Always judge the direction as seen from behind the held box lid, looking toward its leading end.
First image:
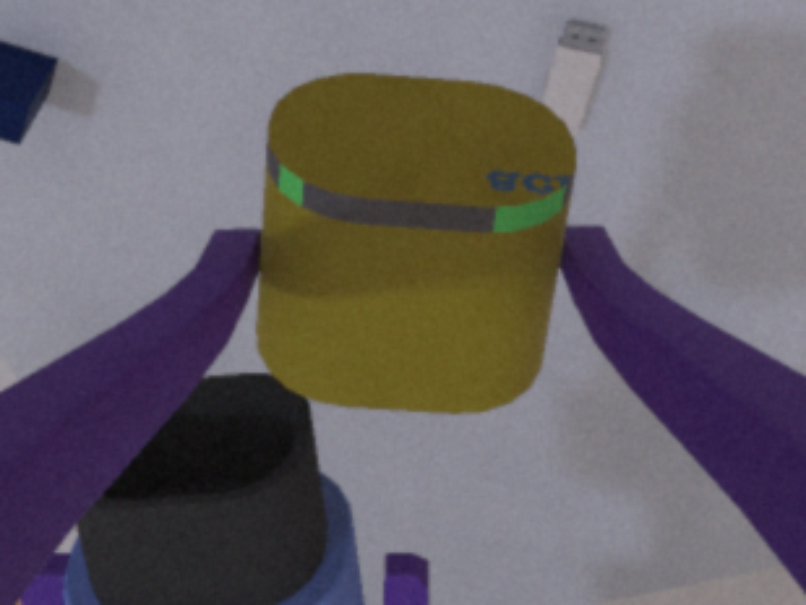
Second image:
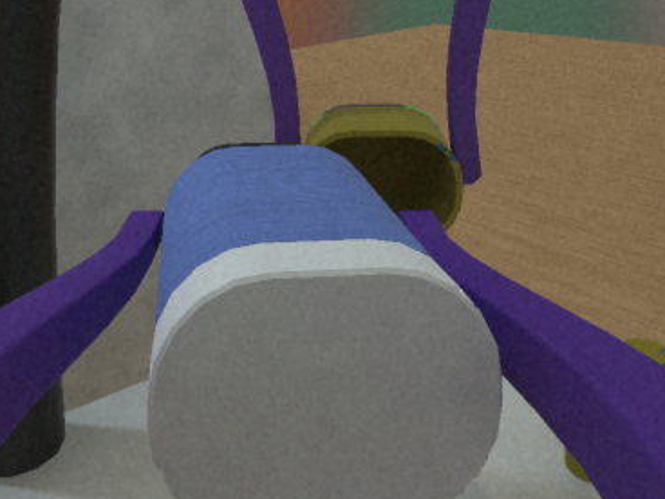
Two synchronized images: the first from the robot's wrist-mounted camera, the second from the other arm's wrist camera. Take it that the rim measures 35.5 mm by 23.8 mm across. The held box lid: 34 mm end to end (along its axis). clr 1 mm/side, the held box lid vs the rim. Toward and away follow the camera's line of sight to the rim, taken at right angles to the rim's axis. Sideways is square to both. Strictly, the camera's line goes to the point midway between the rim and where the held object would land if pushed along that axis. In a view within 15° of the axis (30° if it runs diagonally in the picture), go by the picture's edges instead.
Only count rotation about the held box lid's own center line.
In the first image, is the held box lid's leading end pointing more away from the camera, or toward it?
Away
